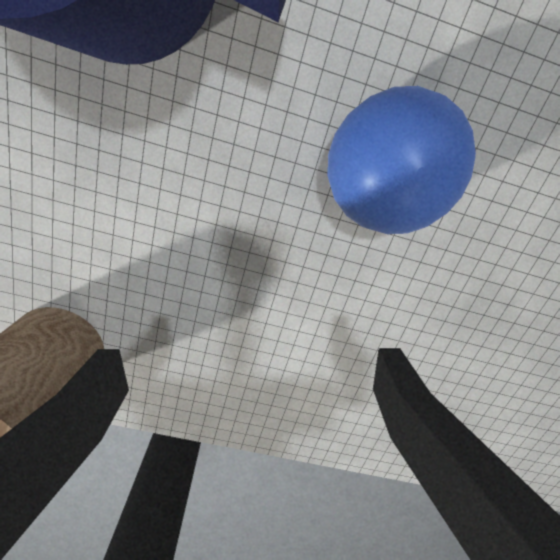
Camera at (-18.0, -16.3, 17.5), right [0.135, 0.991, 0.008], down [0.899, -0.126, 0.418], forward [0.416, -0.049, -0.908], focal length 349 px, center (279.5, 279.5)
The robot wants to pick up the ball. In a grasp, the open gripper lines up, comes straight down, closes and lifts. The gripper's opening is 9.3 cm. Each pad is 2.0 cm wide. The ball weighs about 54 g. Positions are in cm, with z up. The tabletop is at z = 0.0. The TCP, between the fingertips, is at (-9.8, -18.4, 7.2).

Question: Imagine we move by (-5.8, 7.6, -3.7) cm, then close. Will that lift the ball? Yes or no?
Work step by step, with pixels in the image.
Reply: Open fingertips: (304, 166) and (543, 166)
Their height above the table: 3.5 cm
Way in: clear.
The fingers overlap it by 2.1 cm from their tips.
Width at the pads: 5.3 cm
Once gripped, the pads press on it about 10° from head-on.
Weight: about 54 g
Center of mass: (396, 164), 0.1 cm horizontally from the middle of where it's gripped
The pads can hold that.
Answer: Yes
